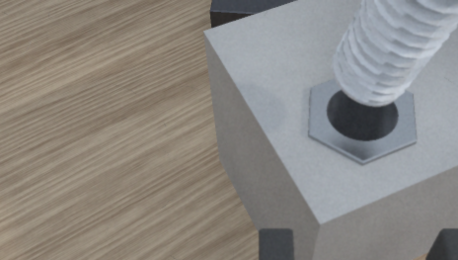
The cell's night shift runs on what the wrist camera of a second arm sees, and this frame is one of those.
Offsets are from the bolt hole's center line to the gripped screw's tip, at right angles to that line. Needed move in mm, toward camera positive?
-4.0 mm
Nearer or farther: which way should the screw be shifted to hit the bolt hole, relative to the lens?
Farther
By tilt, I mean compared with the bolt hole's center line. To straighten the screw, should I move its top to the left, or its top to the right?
Top to the left
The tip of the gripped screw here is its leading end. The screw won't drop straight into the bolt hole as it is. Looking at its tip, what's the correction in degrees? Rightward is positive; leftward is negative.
+14°
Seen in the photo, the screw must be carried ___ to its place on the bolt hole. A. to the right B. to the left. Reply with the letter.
A
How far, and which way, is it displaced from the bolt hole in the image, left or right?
1.3 mm left
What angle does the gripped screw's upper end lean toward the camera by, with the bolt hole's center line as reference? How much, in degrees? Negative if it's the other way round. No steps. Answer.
4
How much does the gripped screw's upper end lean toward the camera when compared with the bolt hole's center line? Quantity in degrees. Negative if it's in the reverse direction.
4
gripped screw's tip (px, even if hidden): [367, 74]
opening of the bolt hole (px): [362, 112]
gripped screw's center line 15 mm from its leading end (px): [395, 31]
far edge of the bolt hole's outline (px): [369, 86]
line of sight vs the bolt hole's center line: 43°
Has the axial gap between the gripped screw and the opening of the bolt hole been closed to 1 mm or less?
no
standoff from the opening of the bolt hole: 17.9 mm
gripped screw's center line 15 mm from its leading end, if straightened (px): [380, 23]
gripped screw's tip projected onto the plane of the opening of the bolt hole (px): [355, 121]
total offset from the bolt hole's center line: 4.2 mm
